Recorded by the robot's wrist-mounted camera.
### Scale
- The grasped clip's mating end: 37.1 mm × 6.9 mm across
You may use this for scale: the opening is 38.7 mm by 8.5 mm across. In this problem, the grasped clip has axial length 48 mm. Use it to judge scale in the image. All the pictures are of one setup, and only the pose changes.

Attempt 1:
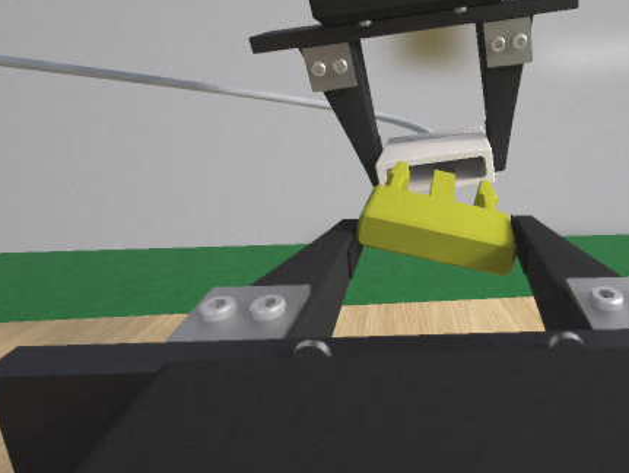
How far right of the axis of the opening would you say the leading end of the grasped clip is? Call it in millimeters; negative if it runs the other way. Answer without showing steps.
+2.7

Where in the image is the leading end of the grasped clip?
(442, 180)

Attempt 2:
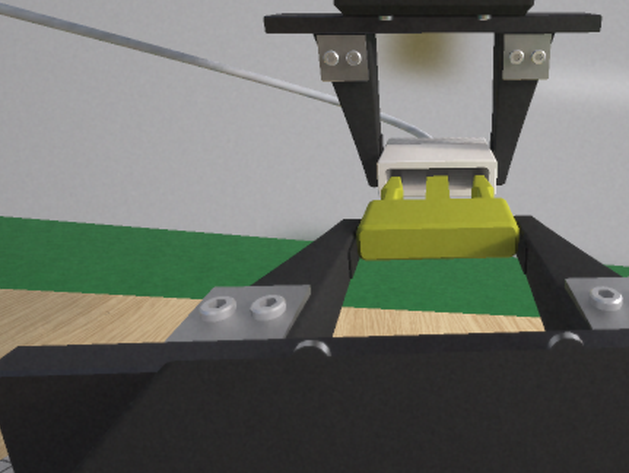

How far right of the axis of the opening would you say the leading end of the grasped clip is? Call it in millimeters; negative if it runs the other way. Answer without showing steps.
0.0

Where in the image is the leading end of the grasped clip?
(437, 185)

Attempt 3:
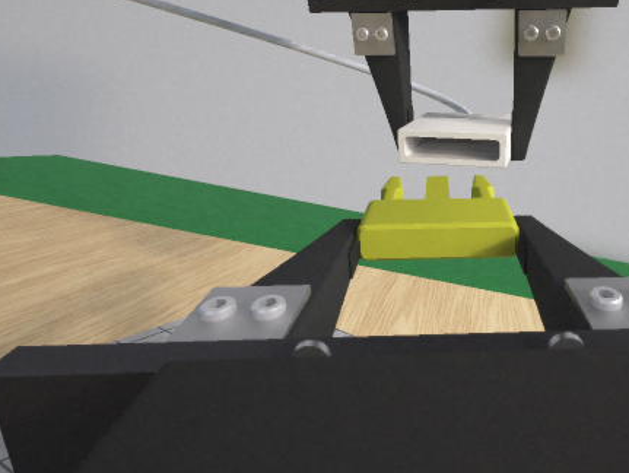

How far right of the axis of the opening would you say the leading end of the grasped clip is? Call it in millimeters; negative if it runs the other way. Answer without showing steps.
-0.1

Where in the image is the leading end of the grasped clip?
(437, 185)

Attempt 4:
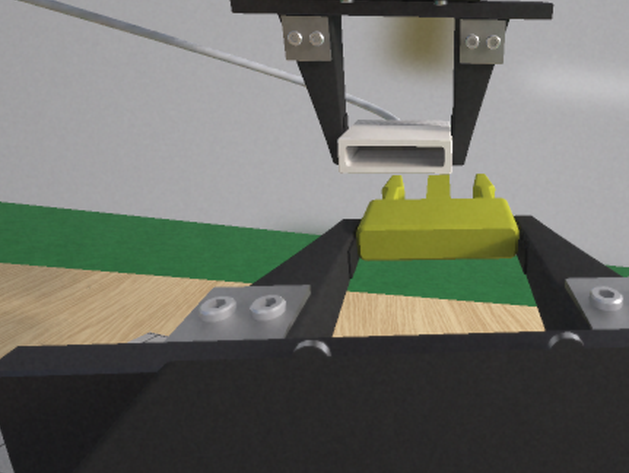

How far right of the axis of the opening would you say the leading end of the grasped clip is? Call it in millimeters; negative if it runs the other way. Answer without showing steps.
+17.6

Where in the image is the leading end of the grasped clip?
(438, 183)

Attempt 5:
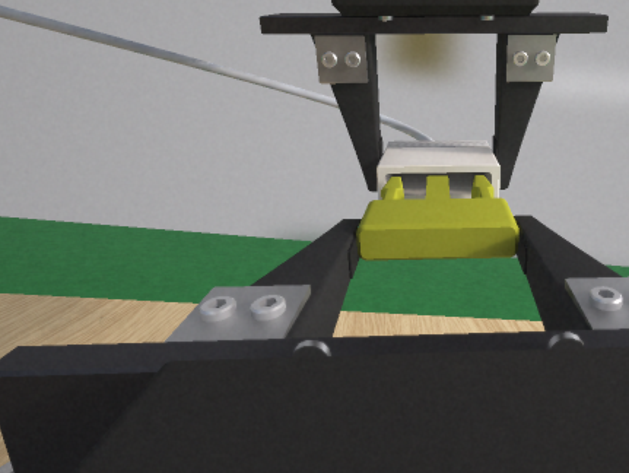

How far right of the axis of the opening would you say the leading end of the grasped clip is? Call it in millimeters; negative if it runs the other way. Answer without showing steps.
-0.3

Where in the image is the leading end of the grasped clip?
(437, 185)

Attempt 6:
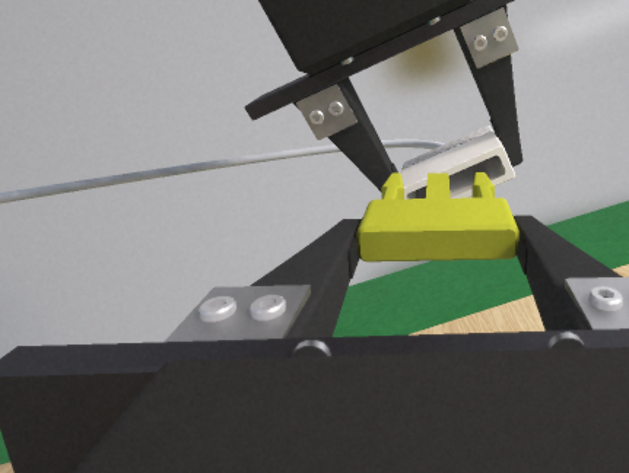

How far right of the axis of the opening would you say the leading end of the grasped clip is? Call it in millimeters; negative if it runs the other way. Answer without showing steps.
-6.3

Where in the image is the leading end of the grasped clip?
(438, 181)

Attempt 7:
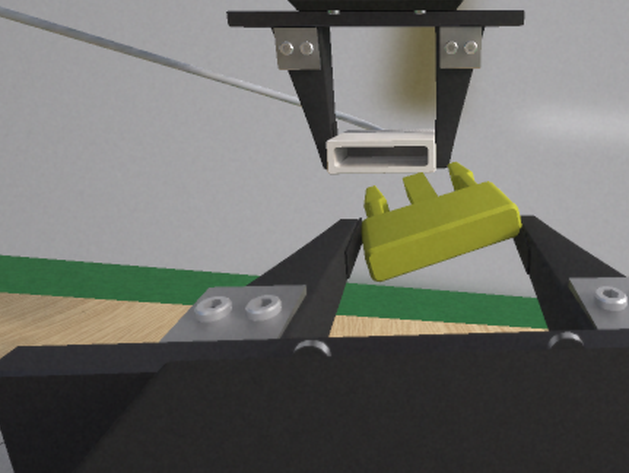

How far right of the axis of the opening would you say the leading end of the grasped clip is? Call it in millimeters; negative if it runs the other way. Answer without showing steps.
+14.8

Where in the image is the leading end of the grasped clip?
(414, 183)

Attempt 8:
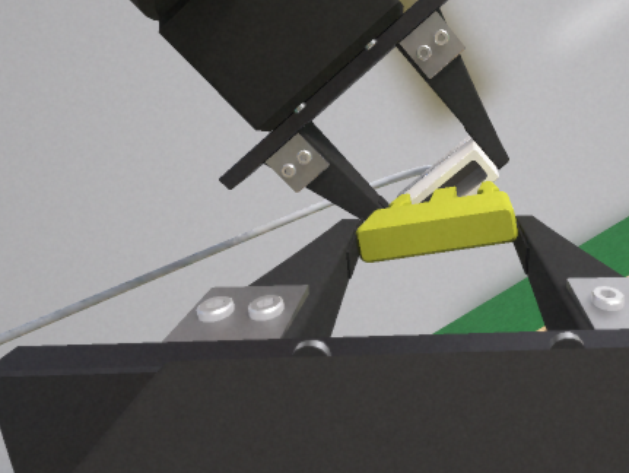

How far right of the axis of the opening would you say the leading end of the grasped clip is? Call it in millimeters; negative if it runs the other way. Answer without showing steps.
+2.2

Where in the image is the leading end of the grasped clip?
(446, 197)
